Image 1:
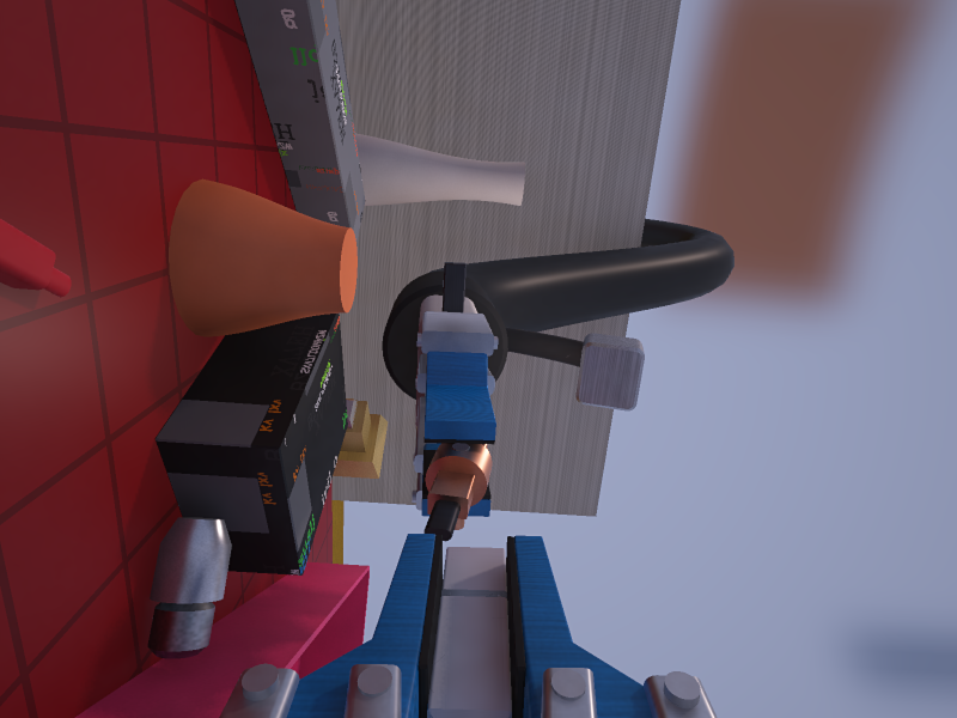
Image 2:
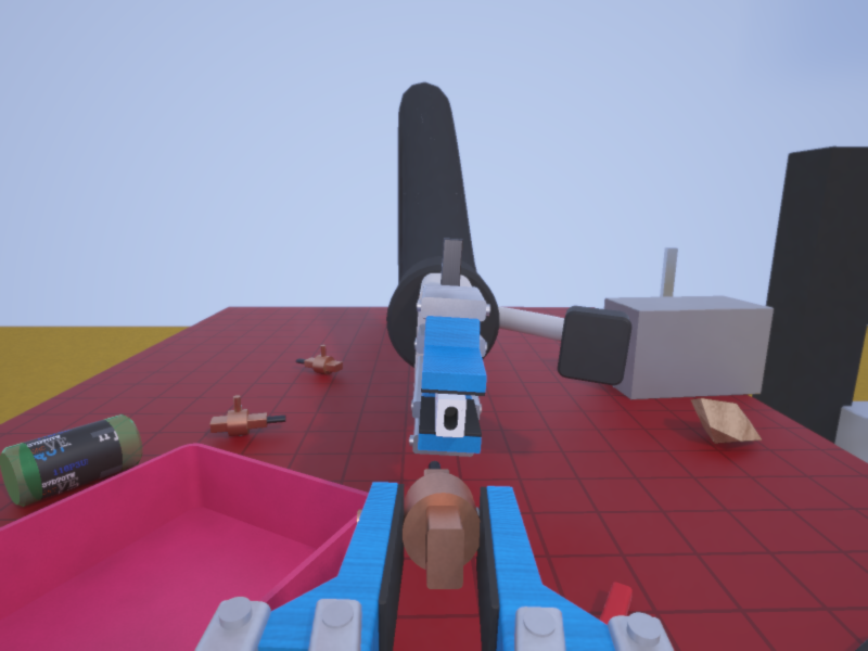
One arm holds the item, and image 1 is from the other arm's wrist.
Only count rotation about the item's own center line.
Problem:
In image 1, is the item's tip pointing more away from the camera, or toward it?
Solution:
toward
